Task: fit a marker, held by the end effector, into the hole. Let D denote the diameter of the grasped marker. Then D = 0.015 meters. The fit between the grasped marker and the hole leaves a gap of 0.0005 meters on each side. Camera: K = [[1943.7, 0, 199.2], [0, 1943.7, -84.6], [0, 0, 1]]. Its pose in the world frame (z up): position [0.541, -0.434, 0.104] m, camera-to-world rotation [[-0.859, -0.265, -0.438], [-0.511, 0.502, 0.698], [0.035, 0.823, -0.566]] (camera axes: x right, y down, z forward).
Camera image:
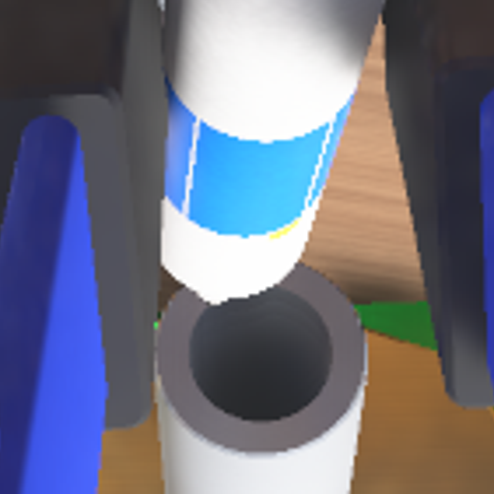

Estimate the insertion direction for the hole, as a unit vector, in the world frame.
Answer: [-0.52, 0.85, 0.00]
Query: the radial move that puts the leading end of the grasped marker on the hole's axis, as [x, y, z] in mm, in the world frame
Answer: [-4.5, -2.8, 1.3]
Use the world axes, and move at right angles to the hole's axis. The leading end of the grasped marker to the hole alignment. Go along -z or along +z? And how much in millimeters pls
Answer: +z, 1 mm
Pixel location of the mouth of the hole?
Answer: (260, 351)
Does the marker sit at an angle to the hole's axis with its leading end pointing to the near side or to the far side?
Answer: far side
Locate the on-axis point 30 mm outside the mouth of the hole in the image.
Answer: (263, 235)
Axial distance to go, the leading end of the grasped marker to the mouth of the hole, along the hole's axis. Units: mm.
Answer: 12 mm
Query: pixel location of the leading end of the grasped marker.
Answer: (211, 299)
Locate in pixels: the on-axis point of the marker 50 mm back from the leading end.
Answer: (243, 139)
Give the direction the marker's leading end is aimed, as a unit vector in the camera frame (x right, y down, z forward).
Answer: [-0.05, 0.44, 0.90]
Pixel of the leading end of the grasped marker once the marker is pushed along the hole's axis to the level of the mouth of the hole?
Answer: (212, 342)
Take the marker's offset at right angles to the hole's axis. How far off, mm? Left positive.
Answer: 5 mm
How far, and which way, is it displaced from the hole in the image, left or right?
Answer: 5 mm left
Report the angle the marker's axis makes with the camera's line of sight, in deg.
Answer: 15°
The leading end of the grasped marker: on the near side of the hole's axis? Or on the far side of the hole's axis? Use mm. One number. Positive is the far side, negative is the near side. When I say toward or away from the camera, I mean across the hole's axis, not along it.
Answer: +1
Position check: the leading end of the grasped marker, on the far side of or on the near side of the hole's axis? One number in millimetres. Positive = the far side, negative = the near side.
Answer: +1
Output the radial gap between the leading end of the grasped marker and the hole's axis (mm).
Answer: 5 mm
